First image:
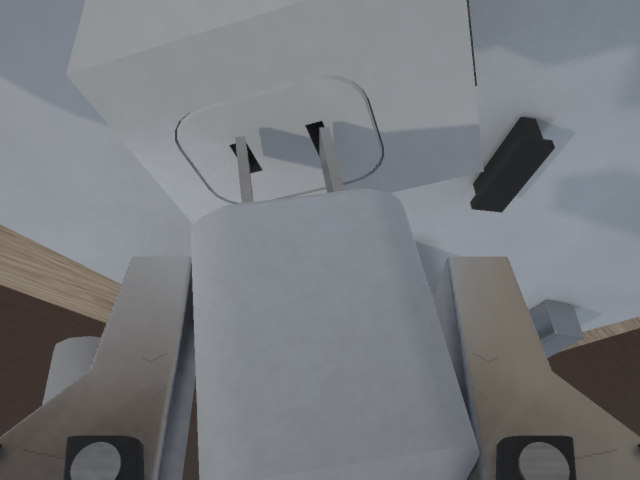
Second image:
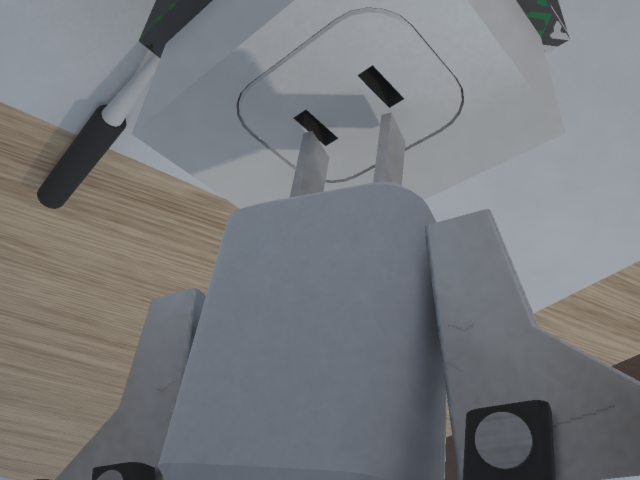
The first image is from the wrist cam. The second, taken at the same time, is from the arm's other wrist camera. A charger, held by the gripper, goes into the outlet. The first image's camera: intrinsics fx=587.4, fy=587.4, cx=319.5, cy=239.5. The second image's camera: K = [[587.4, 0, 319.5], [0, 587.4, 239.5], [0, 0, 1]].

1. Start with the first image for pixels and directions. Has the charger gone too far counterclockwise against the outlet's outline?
No

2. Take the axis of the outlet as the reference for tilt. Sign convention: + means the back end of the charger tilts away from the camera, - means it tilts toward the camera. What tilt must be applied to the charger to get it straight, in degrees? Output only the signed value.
+2

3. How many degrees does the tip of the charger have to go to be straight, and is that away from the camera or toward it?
2°, toward the camera

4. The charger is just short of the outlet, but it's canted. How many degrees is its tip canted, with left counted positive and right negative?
+5°

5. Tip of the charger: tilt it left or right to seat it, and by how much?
Right by 5°

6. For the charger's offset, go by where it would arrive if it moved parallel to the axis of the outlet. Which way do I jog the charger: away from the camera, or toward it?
away

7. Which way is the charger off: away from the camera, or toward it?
toward

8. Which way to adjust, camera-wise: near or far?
Far.
